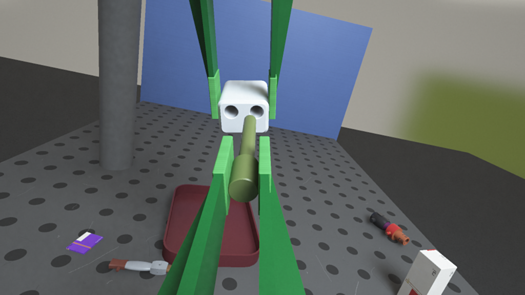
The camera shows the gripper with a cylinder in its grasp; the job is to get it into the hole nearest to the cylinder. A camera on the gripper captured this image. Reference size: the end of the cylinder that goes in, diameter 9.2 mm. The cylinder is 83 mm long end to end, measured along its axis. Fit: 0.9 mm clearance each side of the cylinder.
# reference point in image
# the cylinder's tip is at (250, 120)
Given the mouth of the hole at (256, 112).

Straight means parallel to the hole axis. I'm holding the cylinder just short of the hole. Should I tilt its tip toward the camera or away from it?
Toward the camera.
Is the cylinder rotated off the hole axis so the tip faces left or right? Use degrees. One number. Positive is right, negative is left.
1
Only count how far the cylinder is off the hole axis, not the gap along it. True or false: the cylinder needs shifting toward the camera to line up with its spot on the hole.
False
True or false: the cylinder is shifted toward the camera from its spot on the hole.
True
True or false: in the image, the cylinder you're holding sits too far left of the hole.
True
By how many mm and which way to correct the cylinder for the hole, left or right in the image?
4.7 mm right
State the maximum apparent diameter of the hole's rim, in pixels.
14 px
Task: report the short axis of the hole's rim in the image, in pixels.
13 px
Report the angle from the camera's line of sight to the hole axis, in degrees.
24°
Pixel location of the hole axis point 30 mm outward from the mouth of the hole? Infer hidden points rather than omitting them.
(256, 129)
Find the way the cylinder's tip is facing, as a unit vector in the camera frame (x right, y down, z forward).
[0.00, -0.49, 0.87]
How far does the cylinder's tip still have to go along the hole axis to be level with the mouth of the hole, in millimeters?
17.5 mm
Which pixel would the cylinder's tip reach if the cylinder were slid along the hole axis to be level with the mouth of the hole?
(250, 110)
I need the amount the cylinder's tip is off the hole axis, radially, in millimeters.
4.9 mm
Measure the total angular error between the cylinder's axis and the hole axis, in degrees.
2°
